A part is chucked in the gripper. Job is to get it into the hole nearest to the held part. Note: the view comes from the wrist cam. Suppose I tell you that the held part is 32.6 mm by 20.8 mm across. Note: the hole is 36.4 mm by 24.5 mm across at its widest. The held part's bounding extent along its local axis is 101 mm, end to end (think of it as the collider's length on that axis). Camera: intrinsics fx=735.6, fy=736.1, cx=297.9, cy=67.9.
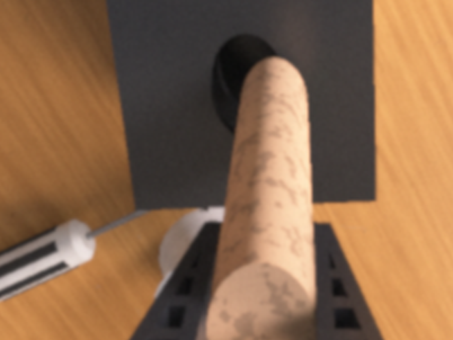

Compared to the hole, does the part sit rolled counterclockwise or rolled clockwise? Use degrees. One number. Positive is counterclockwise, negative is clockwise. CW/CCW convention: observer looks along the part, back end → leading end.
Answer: -3

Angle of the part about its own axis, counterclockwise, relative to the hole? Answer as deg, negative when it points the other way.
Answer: -3

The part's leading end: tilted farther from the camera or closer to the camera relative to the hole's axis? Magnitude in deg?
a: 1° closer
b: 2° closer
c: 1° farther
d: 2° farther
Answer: b

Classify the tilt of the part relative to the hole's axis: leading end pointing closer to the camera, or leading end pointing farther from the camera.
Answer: Closer

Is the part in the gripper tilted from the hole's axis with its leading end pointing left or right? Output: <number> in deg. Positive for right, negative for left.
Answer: -1

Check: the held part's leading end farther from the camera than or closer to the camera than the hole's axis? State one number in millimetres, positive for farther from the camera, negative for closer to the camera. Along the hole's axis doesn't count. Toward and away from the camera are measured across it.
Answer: 3

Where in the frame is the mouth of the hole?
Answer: [248, 88]

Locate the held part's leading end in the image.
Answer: [274, 106]

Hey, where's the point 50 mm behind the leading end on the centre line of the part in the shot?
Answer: [269, 190]

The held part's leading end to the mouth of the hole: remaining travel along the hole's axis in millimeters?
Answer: 4 mm

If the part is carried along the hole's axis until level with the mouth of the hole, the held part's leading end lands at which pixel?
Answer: [274, 101]

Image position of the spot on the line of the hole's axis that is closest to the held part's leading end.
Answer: [247, 92]

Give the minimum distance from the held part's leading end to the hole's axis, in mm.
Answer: 9 mm
